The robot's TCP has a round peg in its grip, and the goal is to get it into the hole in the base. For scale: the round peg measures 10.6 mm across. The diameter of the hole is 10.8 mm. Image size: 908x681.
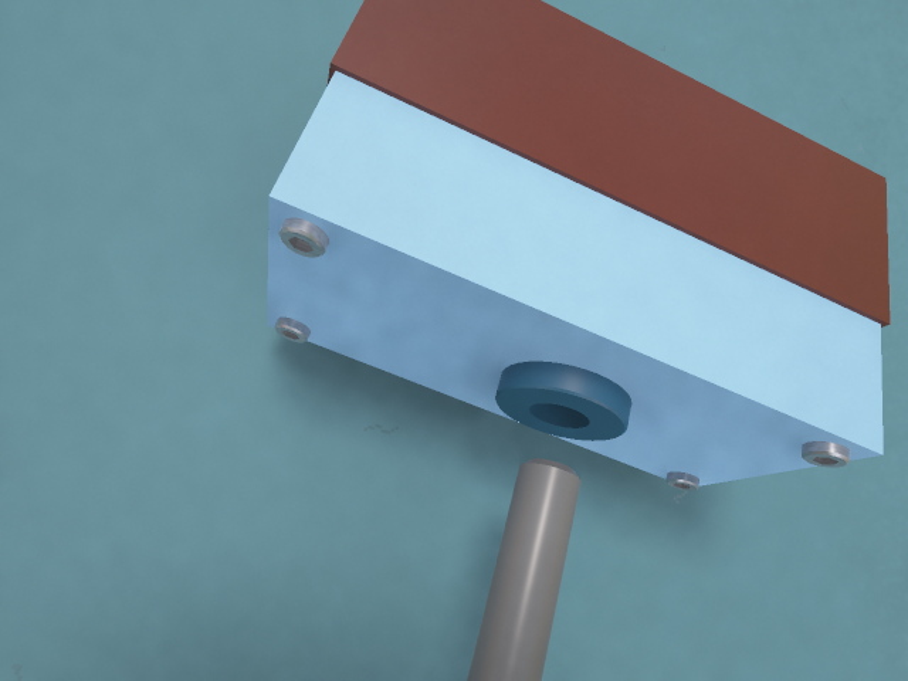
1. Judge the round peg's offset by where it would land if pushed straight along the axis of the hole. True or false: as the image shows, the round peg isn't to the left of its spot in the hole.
True
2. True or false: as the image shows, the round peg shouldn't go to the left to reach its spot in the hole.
False
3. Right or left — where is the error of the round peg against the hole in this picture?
Right
